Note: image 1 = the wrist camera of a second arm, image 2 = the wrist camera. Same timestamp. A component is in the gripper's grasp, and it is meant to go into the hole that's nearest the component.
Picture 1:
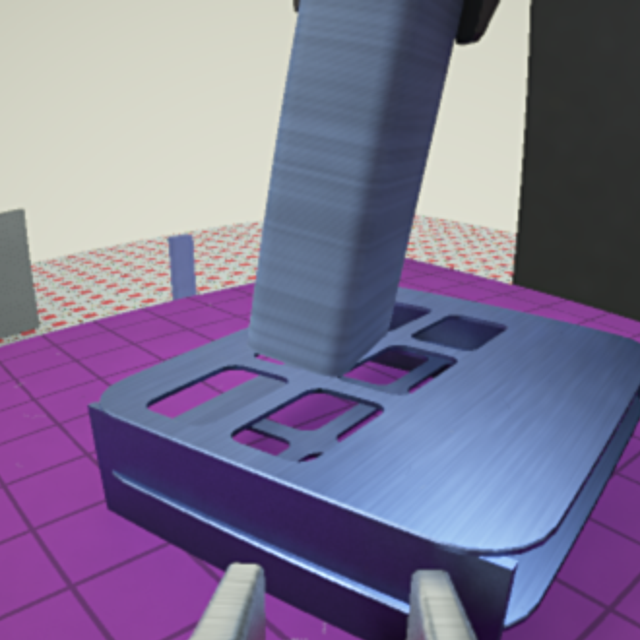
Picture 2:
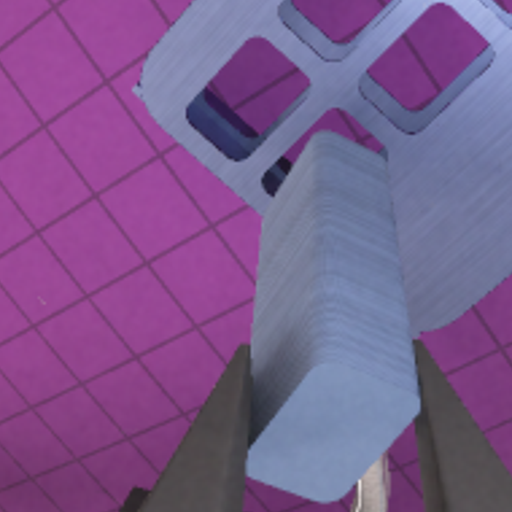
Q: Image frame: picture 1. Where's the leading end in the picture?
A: [321, 337]
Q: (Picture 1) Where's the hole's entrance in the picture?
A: [310, 420]
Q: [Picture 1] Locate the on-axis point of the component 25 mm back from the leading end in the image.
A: [339, 241]
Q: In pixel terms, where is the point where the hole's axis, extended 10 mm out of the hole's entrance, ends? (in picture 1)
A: [310, 385]
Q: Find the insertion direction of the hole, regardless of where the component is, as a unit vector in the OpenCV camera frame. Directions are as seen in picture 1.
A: [-0.01, 0.87, 0.50]
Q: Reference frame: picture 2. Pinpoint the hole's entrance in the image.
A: [324, 169]
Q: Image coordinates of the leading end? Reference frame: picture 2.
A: [323, 193]
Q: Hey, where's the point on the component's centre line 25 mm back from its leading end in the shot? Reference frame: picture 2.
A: [324, 240]
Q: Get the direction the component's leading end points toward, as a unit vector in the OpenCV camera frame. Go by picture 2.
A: [0.02, -0.42, 0.91]
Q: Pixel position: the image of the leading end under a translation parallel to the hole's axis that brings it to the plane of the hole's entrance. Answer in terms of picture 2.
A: [333, 165]
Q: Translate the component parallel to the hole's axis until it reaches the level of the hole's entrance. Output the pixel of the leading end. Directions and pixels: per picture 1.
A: [322, 417]
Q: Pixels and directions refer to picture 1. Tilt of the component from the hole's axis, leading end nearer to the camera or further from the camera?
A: Further
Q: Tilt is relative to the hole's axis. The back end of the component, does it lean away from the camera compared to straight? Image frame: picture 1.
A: No
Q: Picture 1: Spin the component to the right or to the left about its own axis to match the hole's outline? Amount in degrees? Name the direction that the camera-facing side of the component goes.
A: 12° left
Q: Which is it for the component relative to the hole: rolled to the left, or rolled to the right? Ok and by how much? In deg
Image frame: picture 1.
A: 12° right
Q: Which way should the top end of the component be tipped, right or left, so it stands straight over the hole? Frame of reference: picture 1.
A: It should be tipped left.
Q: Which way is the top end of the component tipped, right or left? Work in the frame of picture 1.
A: It's tipped right.
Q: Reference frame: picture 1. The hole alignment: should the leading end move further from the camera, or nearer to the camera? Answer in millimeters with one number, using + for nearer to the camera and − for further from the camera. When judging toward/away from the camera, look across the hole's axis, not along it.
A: 2.0
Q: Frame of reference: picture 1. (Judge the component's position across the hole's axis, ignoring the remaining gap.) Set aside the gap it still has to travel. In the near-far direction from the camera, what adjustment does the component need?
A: Move it nearer the camera.
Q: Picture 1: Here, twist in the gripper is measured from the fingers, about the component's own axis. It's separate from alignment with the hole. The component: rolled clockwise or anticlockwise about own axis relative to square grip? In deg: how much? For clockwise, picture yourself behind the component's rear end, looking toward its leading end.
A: 31° clockwise
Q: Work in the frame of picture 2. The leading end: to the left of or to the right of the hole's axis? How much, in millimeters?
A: 2.5 mm right
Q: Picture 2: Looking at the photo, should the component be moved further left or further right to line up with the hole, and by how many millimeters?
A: Further left, 2.5 mm
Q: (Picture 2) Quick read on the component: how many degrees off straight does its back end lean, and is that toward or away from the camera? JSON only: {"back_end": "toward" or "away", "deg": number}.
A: {"back_end": "away", "deg": 3}
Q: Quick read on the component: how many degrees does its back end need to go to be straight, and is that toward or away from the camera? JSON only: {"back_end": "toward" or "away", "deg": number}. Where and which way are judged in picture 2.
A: {"back_end": "toward", "deg": 3}
